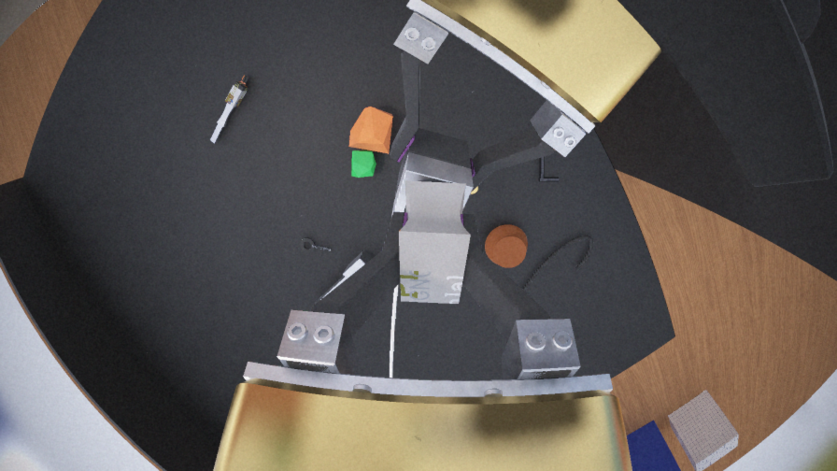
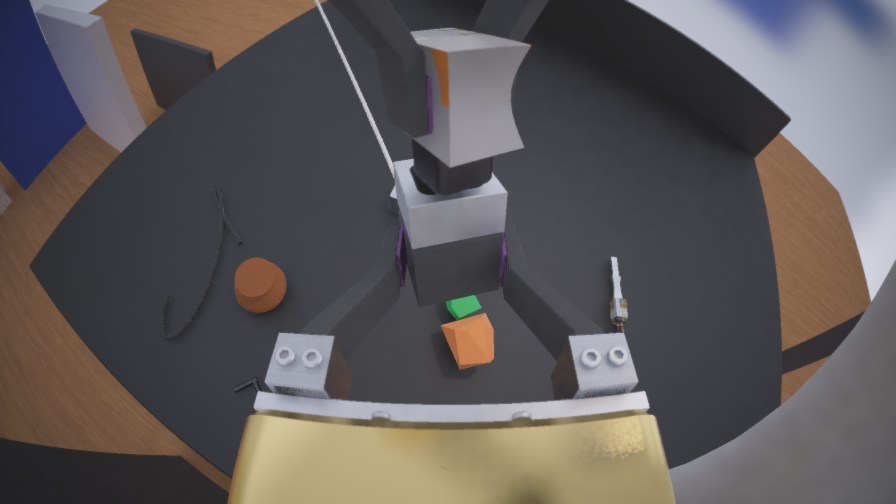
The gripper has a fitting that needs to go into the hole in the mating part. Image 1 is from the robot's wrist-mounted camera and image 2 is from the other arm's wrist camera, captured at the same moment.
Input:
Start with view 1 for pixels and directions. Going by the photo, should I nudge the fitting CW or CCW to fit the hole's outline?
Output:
Nudge it 14° CW.

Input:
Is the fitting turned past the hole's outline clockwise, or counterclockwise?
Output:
counterclockwise

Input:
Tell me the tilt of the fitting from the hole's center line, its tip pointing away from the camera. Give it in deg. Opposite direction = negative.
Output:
0

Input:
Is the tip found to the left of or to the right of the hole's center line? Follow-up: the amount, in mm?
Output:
Right, 1.7 mm

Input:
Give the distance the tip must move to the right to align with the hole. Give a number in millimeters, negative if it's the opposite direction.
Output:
-1.7

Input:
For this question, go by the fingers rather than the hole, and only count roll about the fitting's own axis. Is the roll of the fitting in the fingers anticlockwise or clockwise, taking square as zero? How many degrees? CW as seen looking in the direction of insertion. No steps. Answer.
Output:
Clockwise, 1°

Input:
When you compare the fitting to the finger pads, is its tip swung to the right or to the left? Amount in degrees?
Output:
0°

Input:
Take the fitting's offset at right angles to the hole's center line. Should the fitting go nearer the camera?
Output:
No

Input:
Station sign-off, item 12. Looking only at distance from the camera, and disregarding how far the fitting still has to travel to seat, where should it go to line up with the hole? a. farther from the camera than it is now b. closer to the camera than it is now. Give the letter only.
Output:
a
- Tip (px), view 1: (434, 198)
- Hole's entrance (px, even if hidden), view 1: (430, 205)
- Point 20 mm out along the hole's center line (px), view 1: (429, 235)
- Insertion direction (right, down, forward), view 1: [0.04, -0.68, 0.73]
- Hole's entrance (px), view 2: (445, 174)
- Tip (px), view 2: (452, 175)
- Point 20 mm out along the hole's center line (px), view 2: (444, 118)
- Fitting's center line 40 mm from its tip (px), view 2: (450, 47)
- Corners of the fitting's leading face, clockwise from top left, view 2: (412, 171), (462, 157), (493, 180), (440, 197)
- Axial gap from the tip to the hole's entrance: 3.4 mm
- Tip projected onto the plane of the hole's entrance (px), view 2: (452, 185)
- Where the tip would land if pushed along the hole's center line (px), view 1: (434, 193)
